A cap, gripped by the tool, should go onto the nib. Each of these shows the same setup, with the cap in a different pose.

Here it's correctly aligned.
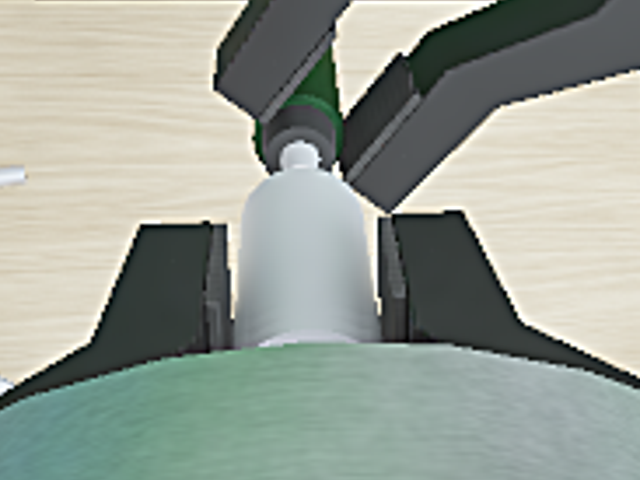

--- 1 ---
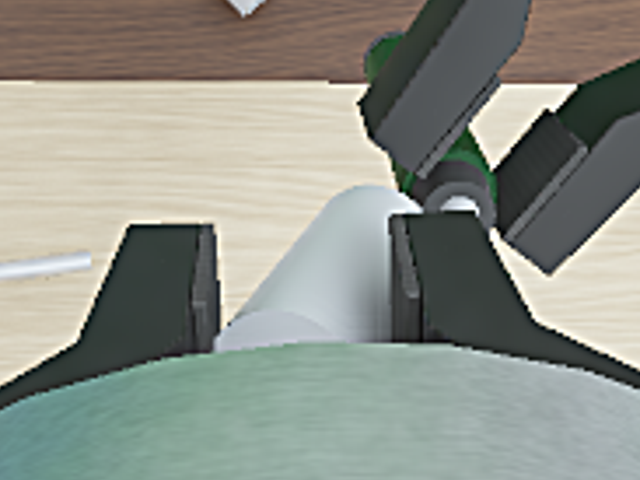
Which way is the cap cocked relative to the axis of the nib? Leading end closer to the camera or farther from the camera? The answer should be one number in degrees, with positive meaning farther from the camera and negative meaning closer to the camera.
5
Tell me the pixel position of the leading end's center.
(374, 242)
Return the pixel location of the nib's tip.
(464, 231)
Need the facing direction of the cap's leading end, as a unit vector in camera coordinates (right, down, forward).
[0.26, -0.28, 0.92]
